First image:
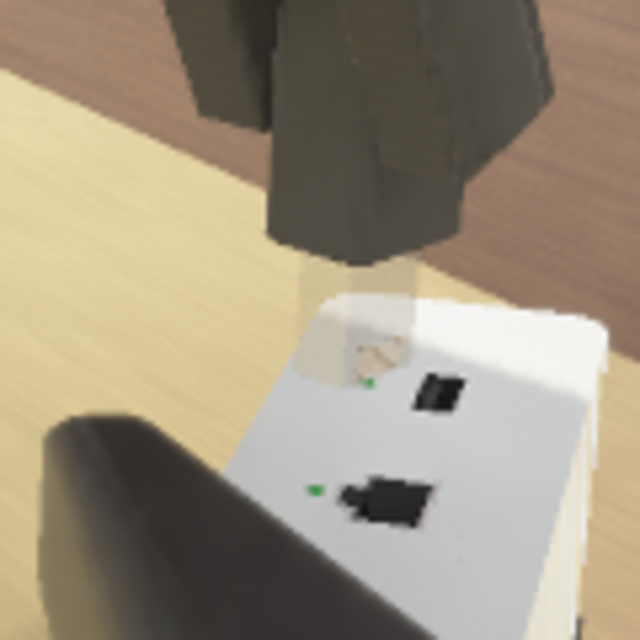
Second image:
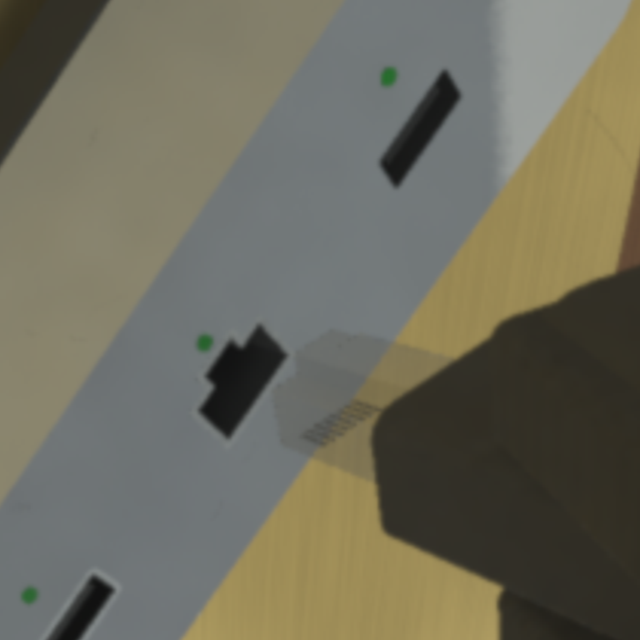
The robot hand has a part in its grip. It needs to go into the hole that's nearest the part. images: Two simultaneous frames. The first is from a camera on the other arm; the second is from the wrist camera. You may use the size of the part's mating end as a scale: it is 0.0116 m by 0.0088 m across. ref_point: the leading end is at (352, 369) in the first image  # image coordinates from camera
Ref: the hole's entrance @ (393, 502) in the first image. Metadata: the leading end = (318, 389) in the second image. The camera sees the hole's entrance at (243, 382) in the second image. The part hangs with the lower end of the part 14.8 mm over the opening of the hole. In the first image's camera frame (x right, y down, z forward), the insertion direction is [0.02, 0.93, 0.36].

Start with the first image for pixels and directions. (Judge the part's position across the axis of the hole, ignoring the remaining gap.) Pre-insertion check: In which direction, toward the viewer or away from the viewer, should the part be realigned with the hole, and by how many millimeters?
Toward the viewer, 1 mm

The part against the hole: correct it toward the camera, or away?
toward the camera

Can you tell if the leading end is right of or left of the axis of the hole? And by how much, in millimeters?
5 mm left

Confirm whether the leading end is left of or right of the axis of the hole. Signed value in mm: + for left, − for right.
5

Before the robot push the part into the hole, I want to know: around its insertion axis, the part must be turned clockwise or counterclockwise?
Counterclockwise

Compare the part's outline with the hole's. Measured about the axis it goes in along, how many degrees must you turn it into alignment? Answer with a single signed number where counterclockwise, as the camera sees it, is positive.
+29 degrees
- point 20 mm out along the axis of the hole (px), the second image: (382, 431)
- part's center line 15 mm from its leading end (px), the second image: (445, 431)
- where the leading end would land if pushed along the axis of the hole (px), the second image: (219, 356)
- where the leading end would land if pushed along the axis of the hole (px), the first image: (343, 494)
